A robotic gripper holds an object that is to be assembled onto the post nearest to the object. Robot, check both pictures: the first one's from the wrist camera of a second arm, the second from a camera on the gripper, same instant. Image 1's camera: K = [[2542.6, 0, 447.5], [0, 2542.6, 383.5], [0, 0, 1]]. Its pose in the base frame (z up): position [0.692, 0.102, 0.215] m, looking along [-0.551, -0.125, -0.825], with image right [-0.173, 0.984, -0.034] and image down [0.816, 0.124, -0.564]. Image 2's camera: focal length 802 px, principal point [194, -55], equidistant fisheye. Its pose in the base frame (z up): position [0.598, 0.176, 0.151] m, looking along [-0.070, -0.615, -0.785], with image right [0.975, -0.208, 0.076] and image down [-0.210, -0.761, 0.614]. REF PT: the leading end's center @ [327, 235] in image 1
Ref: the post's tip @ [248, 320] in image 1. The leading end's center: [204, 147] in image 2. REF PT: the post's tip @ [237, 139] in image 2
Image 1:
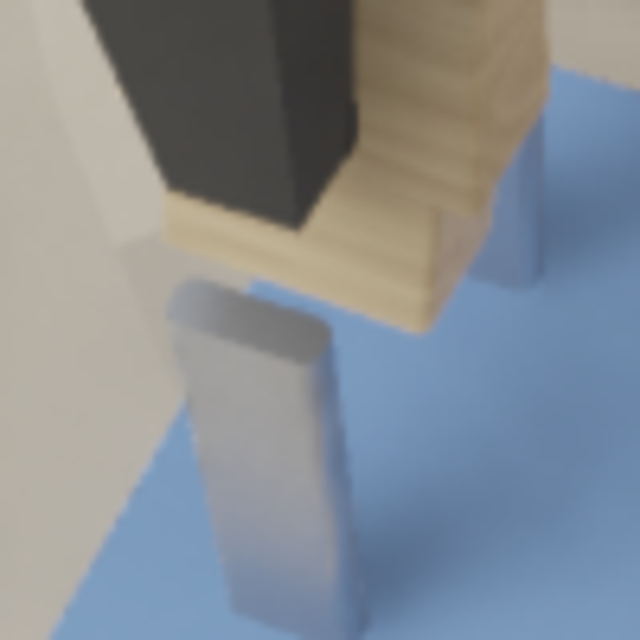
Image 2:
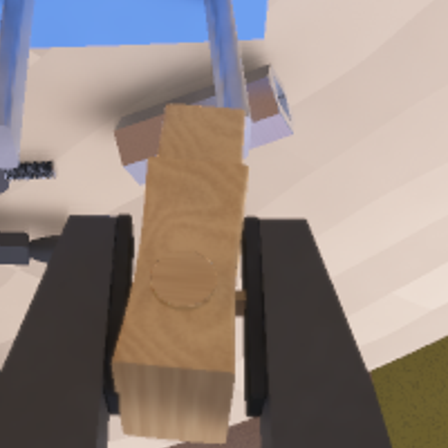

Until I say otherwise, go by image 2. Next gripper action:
Swing the object's back end 9° to the right and 4° further from the camera, pivoting on its leading end. Move the object 5.8 mm to the right and 4.5 mm further from the camera. Then guide it straight on.
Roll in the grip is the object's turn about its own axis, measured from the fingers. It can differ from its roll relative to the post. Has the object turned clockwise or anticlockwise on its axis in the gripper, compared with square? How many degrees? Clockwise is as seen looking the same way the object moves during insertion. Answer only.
0°
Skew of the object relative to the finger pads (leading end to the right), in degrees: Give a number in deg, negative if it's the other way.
5
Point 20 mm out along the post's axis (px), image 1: [219, 144]
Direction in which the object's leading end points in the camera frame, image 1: [-0.08, 0.67, 0.74]
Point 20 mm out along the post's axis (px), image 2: [251, 235]
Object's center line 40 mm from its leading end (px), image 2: [179, 363]
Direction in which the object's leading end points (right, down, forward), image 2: [0.09, -0.57, 0.82]
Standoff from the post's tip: 4.4 mm
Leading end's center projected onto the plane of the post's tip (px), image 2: [201, 127]
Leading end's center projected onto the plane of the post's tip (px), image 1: [332, 271]
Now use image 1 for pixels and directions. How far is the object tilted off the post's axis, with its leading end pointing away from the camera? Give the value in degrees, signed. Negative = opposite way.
-7
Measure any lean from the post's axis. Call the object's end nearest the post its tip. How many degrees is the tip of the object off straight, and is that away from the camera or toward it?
7°, toward the camera
